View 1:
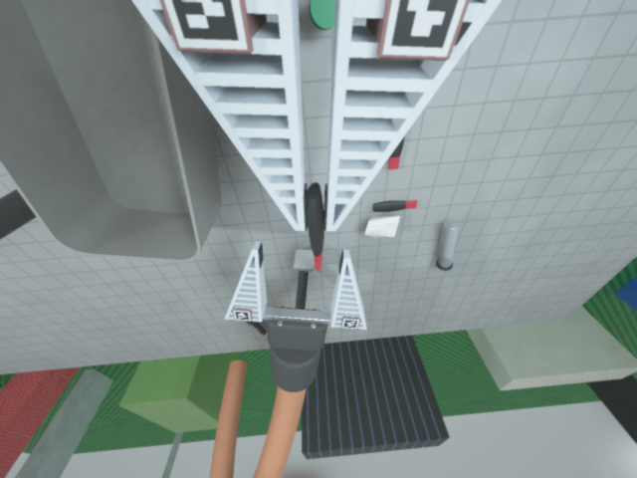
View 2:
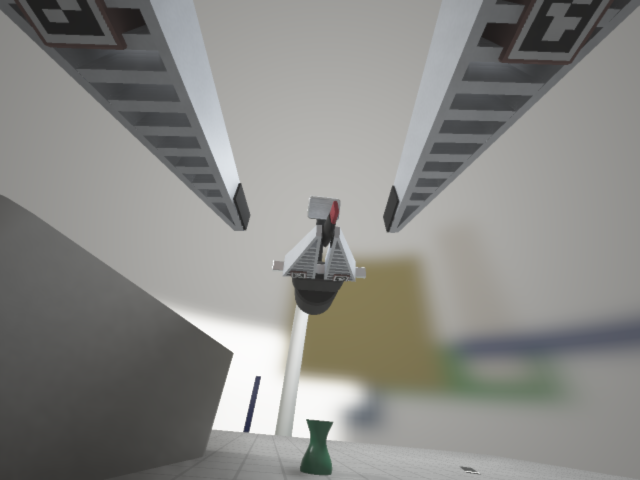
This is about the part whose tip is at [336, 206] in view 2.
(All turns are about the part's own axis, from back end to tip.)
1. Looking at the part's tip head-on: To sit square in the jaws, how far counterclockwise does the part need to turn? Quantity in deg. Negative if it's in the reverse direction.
-10
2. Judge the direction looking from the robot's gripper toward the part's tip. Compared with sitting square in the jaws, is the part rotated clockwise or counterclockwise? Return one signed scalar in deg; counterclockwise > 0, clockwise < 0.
-10
